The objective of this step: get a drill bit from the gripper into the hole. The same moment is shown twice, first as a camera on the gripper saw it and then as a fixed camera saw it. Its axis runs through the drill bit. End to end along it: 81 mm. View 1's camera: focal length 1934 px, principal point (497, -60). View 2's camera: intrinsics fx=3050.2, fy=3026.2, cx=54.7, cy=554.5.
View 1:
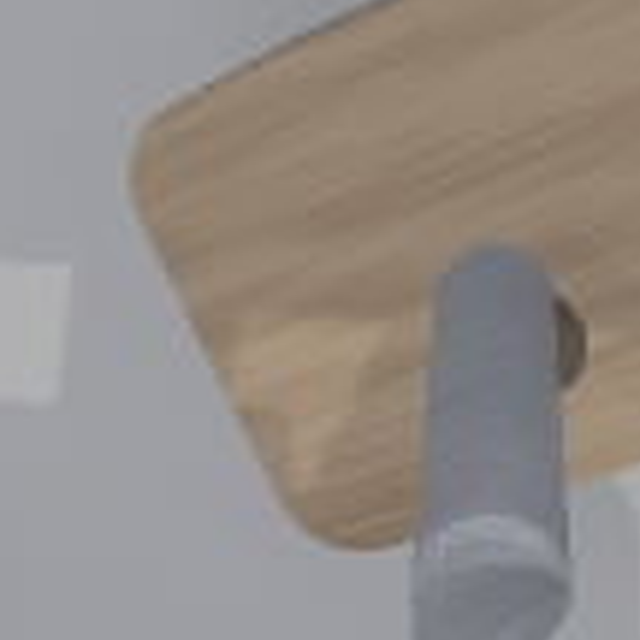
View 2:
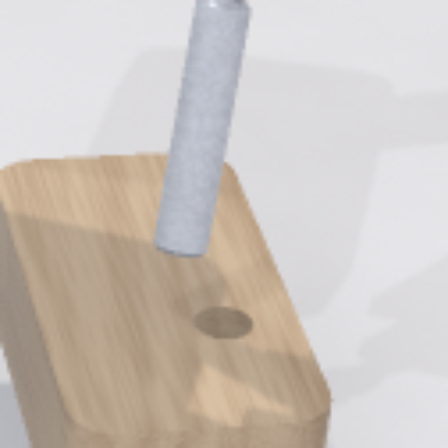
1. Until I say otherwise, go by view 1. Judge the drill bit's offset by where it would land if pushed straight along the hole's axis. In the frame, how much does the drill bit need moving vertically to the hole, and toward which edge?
7.5 mm, toward the bottom edge
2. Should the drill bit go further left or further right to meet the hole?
left
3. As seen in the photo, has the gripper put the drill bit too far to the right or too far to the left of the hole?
It has put it too far to the right.
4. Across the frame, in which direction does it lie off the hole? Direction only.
right
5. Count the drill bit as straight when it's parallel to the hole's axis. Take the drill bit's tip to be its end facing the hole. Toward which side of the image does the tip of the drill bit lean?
Left
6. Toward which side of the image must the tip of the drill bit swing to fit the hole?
Right
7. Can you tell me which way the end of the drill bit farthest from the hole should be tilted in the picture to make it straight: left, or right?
Left
